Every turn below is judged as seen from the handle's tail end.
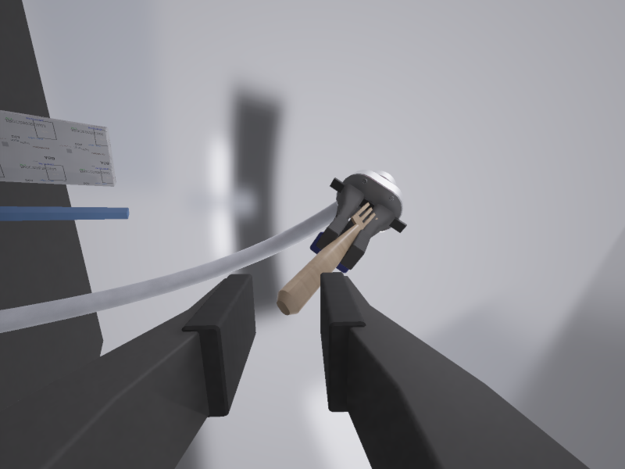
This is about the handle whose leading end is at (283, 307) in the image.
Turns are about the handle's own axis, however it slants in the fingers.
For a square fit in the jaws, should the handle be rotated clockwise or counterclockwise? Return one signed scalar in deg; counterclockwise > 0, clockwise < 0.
-26
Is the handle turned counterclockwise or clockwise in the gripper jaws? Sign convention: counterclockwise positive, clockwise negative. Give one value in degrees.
26
